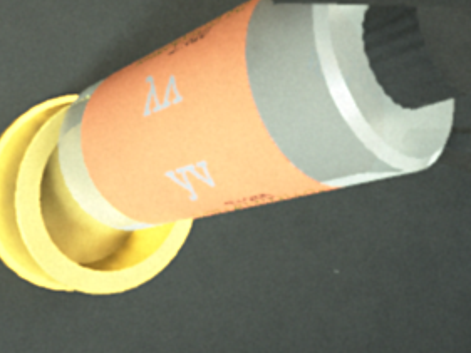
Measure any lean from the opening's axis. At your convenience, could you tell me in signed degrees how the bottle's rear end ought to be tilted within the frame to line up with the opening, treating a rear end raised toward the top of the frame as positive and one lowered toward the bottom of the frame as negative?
-10°
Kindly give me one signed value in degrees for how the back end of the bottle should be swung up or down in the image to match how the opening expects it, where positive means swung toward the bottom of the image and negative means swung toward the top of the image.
+10°
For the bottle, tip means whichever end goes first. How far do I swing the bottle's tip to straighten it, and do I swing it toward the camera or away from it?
5°, away from the camera
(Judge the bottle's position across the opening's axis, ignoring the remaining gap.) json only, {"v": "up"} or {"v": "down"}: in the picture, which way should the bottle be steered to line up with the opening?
{"v": "down"}
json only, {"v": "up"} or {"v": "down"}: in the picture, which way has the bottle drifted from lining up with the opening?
{"v": "up"}
